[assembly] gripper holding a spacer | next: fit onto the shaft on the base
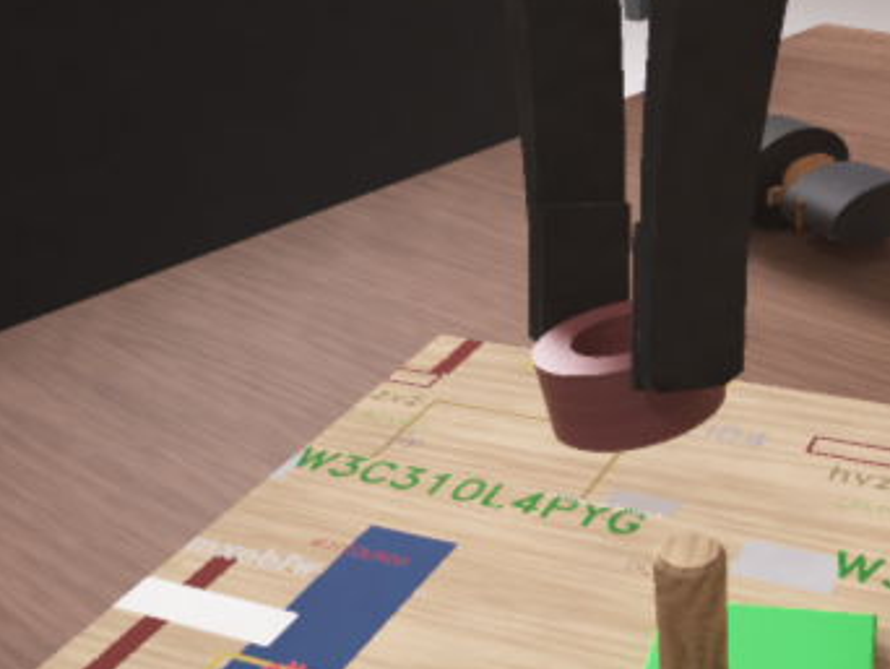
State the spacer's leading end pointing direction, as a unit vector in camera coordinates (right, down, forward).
[0.21, 0.88, 0.41]
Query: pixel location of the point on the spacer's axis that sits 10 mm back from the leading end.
(623, 346)
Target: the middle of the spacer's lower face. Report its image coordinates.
(639, 409)
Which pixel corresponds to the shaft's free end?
(689, 549)
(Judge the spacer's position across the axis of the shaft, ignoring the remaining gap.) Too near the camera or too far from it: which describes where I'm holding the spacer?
Too near the camera.
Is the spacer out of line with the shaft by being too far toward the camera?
Yes
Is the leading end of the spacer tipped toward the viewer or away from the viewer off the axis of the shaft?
toward
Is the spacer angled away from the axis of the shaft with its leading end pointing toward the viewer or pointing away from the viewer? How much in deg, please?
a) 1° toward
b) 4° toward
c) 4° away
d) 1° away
b
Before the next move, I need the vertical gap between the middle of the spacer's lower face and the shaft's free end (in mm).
28 mm
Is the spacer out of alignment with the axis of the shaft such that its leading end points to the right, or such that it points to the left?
right
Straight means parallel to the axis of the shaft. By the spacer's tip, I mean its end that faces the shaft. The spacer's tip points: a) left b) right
b
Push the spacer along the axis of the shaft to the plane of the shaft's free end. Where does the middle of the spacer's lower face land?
(648, 570)
